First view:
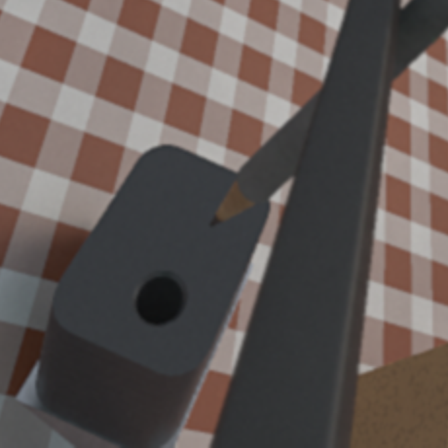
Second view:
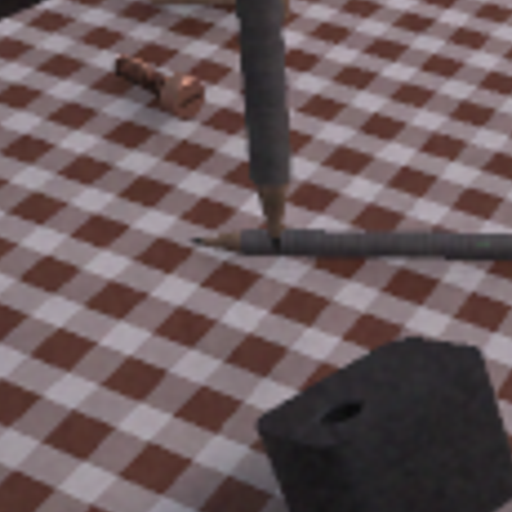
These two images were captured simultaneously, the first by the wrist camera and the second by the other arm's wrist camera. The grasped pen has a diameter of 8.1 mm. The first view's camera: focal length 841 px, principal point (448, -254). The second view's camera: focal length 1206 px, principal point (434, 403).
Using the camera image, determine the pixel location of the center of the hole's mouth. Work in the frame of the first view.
(160, 297)

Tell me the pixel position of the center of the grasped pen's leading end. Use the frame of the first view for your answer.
(211, 225)

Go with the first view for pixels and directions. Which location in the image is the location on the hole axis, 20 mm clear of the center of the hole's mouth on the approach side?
(176, 246)

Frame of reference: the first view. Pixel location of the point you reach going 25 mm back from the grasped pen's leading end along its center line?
(282, 156)

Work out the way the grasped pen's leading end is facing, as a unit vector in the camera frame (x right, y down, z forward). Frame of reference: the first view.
[-0.63, 0.70, 0.33]

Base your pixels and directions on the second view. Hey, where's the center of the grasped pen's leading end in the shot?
(276, 252)

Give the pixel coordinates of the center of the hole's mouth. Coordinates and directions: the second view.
(339, 411)

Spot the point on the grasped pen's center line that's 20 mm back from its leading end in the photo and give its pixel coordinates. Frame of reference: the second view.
(269, 157)

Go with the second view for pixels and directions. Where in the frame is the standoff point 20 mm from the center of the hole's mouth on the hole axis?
(309, 328)

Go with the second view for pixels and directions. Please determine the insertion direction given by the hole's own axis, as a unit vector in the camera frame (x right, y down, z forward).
[0.29, 0.88, 0.38]

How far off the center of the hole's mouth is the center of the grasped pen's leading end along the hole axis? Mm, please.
39 mm

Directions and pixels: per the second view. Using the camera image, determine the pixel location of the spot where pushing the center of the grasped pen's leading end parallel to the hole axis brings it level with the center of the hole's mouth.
(339, 425)

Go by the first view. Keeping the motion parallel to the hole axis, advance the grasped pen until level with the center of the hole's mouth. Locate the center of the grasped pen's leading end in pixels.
(174, 330)

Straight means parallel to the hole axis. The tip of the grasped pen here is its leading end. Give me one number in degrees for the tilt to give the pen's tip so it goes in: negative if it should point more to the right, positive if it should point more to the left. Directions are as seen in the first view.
-20°

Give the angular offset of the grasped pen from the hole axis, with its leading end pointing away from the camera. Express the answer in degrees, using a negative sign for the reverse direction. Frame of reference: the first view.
-3

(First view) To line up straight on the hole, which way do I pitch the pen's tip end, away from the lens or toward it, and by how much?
Away from the lens, 3°

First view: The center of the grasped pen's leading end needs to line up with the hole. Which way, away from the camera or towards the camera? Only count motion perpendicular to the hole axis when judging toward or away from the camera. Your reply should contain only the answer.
Away

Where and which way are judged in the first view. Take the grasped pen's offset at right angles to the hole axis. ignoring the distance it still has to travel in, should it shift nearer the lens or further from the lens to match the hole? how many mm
further from the lens, 6 mm
